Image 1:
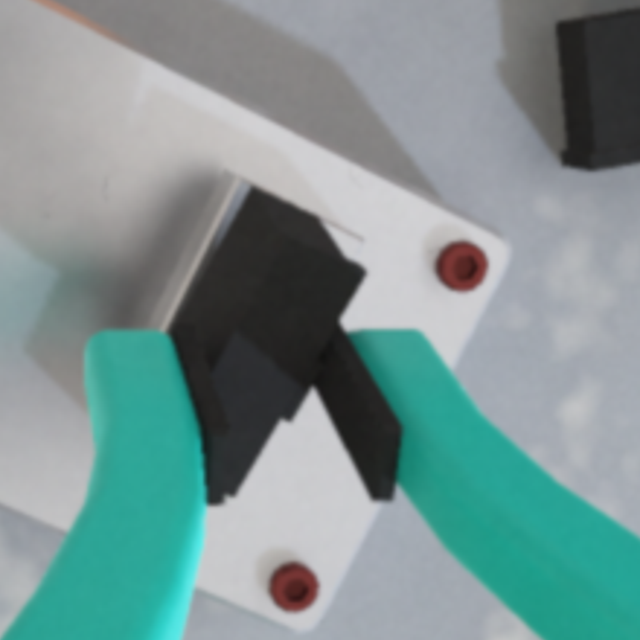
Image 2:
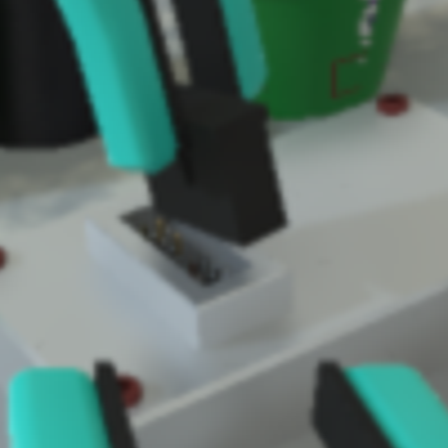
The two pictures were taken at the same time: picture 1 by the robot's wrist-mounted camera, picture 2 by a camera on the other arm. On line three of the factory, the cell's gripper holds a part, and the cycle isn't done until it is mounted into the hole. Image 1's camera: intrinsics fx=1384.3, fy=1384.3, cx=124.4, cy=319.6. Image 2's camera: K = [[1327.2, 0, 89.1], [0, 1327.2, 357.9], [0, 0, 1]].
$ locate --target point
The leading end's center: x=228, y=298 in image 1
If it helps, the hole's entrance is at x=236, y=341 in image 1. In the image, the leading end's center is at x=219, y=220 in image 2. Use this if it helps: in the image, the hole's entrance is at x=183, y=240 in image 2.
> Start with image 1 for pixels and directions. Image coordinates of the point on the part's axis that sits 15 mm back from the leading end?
x=255, y=362
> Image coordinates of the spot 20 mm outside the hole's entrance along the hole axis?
x=282, y=386
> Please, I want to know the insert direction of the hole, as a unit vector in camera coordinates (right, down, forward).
[-0.13, -0.19, 0.97]
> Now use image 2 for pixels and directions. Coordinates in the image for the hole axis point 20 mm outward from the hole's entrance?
x=171, y=111
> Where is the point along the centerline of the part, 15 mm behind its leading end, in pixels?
x=193, y=118
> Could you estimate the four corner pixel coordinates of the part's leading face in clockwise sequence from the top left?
x=154, y=214, x=197, y=193, x=289, y=227, x=243, y=250
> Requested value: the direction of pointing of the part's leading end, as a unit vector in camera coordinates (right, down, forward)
[0.27, 0.85, 0.45]
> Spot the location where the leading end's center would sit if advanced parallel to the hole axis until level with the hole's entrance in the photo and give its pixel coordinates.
x=220, y=243
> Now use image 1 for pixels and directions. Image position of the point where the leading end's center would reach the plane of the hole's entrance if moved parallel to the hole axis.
x=221, y=292
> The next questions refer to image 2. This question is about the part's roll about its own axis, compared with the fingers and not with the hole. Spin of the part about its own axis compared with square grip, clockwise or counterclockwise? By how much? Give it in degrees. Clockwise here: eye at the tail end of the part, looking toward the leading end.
clockwise, 25 deg
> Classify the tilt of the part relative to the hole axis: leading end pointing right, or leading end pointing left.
right
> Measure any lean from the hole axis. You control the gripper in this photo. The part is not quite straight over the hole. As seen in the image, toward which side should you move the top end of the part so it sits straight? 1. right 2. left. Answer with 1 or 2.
1
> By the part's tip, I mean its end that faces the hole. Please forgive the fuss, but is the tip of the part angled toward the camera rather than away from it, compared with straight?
Yes
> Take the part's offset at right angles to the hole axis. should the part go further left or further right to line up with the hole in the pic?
further left
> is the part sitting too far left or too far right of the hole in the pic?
too far right
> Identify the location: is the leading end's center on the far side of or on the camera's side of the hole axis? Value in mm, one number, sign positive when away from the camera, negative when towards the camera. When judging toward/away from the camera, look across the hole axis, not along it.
-1.5
